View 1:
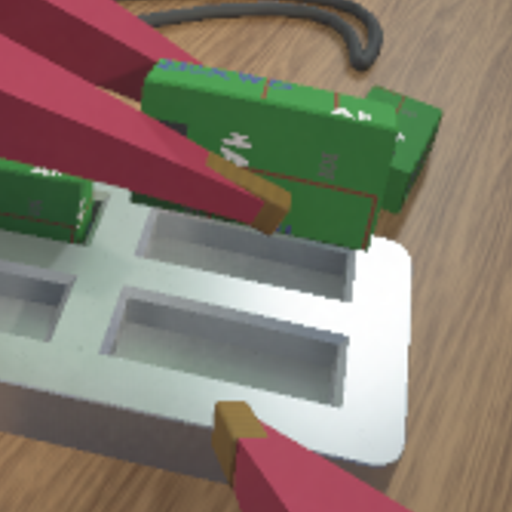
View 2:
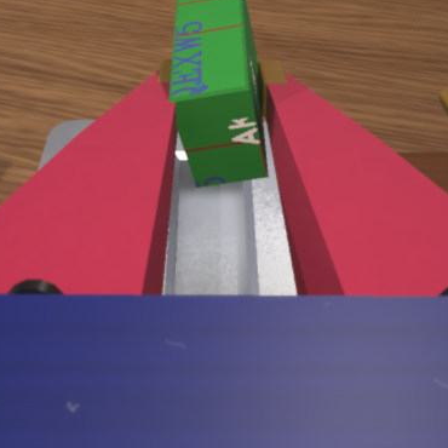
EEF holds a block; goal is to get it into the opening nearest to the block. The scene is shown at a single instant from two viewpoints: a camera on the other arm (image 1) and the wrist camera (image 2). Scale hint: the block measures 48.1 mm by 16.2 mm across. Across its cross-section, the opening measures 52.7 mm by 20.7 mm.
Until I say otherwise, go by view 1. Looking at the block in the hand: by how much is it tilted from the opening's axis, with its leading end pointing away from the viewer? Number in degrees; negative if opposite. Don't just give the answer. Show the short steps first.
If it were straight, the block would be seen about 54° from end-on
It's seen about 67° from end-on
Its tail end leans 67 - 54 = 13° away from the viewer, so its leading end points toward the viewer
=> -13
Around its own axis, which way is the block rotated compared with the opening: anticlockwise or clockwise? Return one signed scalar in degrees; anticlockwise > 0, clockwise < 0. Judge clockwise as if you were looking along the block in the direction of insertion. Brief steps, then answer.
Across its leading end, its midline runs from (139, 189) to (365, 237)
Matched to the opening, that would run from (139, 189) to (365, 237)
So it's rolled about 0°
=> 0
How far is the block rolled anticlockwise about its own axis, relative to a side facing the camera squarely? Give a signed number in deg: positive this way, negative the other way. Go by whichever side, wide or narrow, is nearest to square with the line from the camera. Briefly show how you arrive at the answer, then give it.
Across its leading end, its midline runs from (139, 189) to (365, 237)
Square to the camera, that would run from (139, 190) to (365, 236)
So it's rolled about 1° clockwise
=> -1
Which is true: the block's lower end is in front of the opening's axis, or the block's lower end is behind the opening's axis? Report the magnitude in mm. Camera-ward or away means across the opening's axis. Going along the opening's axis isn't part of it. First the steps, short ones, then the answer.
View 1: leading end at (252, 212), opening at (228, 343)
View 2: leading end at (230, 113), opening at (212, 219)
Let g be the gap along the axis, d the offset away from view 1's camera, and s the offset to the right in view 1
s ≈ -0.5 mm
In view 1 it looks 27.0 mm out along the axis: 0.72 g + 0.69 d = 27.0
In view 2 it looks 3.9 mm across the axis (right is positive): -1.0 d - 0.03 s = 3.9
Solving: g = 41.2 mm, d = -3.9 mm
=> in front, 3.9 mm
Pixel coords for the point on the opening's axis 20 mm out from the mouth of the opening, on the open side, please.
(242, 278)
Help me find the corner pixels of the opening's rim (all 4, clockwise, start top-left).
(129, 291), (341, 339), (334, 400), (108, 349)
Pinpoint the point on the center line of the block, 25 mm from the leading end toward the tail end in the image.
(273, 95)
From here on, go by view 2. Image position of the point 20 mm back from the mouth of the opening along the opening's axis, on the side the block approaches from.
(213, 170)
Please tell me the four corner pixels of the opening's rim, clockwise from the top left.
(179, 155), (243, 156), (252, 299), (171, 299)
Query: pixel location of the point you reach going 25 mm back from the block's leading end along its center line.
(209, 31)
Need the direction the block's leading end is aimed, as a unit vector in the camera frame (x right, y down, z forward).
[0.20, 0.77, 0.61]
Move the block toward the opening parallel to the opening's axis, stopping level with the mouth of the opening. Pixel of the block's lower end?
(225, 220)
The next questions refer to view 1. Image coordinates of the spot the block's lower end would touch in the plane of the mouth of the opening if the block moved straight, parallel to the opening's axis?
(224, 354)
